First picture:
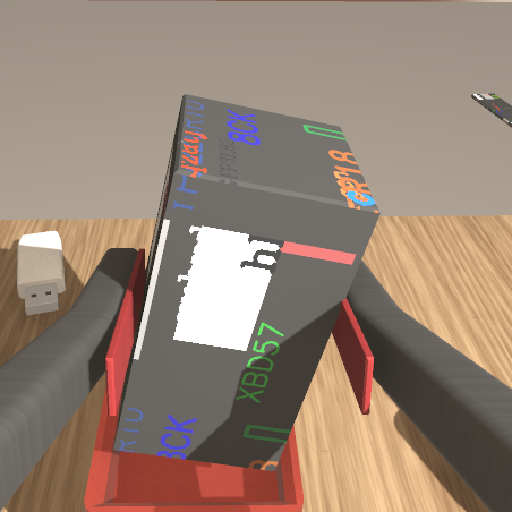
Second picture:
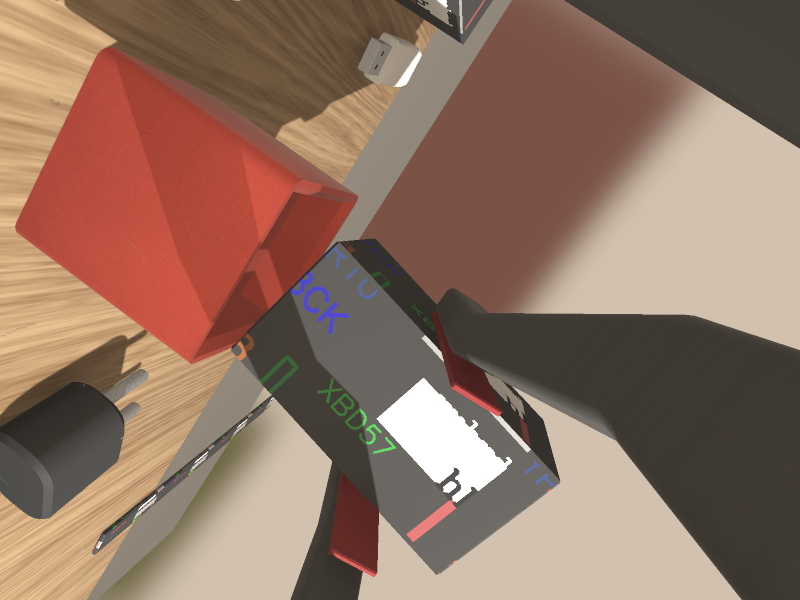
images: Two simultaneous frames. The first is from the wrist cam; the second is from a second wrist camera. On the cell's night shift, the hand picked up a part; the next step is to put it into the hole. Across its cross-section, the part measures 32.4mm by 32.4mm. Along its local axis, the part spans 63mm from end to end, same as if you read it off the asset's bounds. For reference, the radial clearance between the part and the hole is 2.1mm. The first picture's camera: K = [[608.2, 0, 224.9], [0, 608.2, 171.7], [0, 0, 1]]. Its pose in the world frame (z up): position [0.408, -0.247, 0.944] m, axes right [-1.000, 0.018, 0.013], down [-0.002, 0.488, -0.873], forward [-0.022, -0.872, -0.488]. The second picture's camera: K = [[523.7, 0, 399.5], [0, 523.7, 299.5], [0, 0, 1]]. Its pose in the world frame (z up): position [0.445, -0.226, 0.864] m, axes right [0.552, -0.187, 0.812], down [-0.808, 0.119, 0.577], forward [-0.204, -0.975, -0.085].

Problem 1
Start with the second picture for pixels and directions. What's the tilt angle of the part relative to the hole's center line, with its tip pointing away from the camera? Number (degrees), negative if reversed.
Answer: -5

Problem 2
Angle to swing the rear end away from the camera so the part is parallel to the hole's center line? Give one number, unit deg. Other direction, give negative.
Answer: -5

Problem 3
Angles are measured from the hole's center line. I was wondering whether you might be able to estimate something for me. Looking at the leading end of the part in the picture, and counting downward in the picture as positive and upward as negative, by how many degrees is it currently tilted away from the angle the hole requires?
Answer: -12°

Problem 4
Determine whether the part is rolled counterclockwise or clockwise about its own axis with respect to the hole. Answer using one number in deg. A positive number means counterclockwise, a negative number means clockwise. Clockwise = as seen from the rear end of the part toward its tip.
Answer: 0

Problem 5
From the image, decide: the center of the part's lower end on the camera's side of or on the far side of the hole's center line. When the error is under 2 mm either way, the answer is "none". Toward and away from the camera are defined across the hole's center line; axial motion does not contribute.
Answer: none
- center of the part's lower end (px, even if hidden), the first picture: (196, 397)
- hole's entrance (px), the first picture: (196, 419)
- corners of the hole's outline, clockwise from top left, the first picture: (125, 358), (270, 357), (285, 495), (102, 496)
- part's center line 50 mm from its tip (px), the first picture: (252, 208)
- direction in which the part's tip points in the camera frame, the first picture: [-0.23, 0.86, 0.45]
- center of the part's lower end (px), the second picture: (309, 287)
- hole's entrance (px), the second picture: (284, 269)
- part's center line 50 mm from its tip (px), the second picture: (457, 448)
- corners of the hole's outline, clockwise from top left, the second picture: (295, 196), (349, 206), (277, 320), (202, 349)
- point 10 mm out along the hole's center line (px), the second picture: (319, 294)
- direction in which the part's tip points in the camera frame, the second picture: [-0.68, -0.73, 0.02]
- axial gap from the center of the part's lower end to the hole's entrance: 6.9 mm
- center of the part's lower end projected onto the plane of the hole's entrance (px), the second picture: (285, 269)
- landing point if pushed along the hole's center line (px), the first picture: (196, 418)
